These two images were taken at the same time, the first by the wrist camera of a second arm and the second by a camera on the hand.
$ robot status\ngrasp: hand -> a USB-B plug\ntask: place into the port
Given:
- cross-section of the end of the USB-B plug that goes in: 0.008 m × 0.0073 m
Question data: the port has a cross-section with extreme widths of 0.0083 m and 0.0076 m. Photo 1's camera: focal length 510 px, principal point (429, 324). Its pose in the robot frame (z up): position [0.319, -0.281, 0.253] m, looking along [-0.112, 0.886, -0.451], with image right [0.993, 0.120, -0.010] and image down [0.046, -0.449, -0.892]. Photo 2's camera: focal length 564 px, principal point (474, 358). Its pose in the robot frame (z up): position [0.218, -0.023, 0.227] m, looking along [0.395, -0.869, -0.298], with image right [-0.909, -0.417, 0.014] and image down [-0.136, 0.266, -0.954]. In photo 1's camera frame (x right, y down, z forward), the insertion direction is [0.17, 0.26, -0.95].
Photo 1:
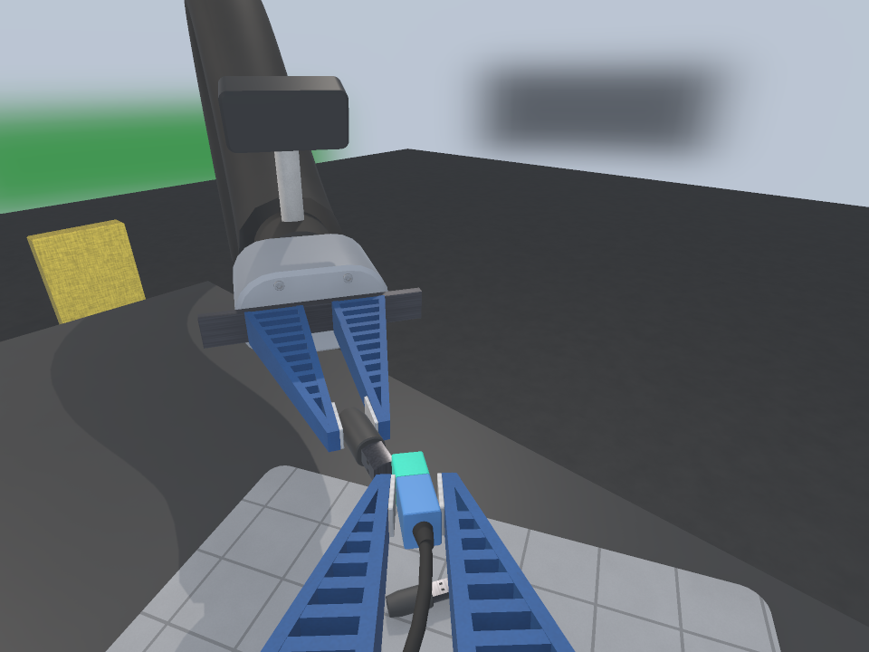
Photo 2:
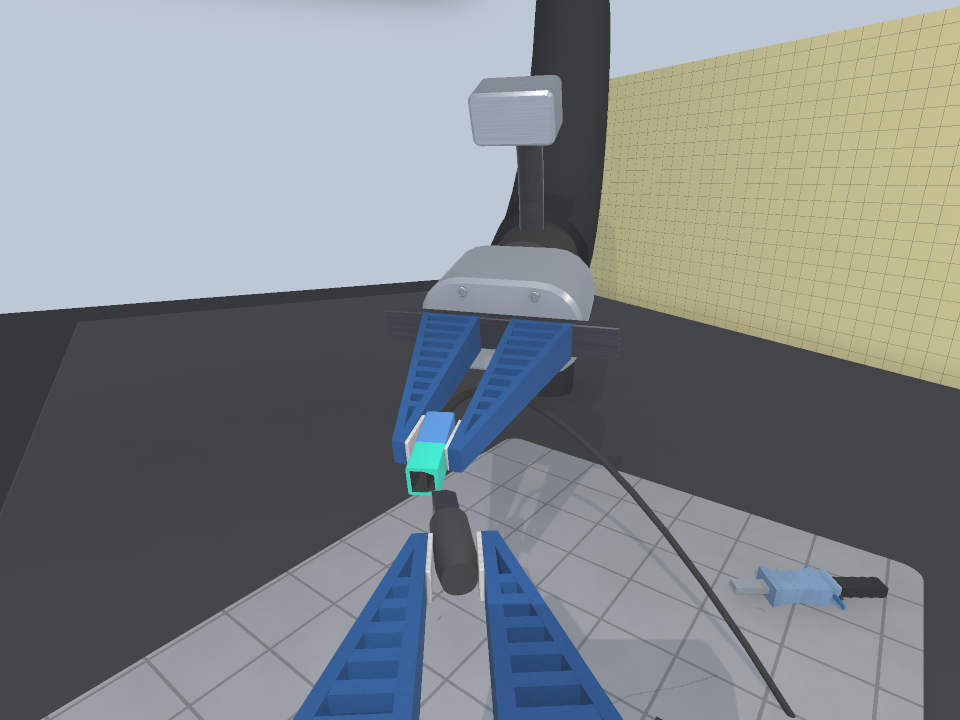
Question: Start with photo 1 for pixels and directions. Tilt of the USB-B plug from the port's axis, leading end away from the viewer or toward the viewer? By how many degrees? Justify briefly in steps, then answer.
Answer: Leading end at (384, 473)
30 mm back along its center line: (353, 425)
If it were straight, that would be at (378, 431)
The difference has a component of 13.9 px toward the viewer
At about 2.41 px/mm, that's 13.9 / 2.41 = 5.8 mm
Its back end leans asin(5.8 / 30) = 11° that way, so its leading end points away from the viewer
Answer: 11° away
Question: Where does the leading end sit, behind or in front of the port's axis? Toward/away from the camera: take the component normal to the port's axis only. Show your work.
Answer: Photo 1: leading end at (384, 473), port at (407, 467)
Photo 2: leading end at (443, 500), port at (422, 482)
Let g be the gap along the axis, d the offset away from photo 1's camera, and s the offset to the right in photo 1
s ≈ -7.6 mm
In photo 1 it looks 0.1 mm out along the axis: 0.52 g - 0.85 d - 0.04 s = 0.1
In photo 2 it looks 3.4 mm out along the axis: 0.68 g + 0.72 d + 0.13 s = 3.4
Solving: g = 3.8 mm, d = 2.5 mm
Answer: behind
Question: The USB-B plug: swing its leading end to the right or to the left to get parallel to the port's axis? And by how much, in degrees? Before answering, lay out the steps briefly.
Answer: Leading end at (384, 473)
30 mm back along its center line: (353, 425)
If it were straight, that would be at (378, 431)
The difference has a component of 22.1 px to the left
At about 2.68 px/mm, that's 22.1 / 2.68 = 8.2 mm
Its back end leans asin(8.2 / 30) = 16° that way, so its leading end points to the right
Answer: 16° left
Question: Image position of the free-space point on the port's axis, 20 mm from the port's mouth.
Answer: (400, 438)
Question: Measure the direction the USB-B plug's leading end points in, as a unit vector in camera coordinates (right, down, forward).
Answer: [0.46, 0.37, -0.81]
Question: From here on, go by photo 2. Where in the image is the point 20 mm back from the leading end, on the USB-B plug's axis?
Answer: (452, 541)
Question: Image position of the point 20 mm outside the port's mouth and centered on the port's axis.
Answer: (407, 530)
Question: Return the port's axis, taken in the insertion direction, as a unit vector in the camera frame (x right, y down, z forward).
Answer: [0.13, -0.48, 0.87]
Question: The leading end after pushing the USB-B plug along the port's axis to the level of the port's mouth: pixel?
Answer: (446, 492)
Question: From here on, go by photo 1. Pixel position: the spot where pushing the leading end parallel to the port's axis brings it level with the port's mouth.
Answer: (385, 480)
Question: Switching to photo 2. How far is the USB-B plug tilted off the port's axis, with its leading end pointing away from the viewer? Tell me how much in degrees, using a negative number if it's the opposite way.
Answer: 14
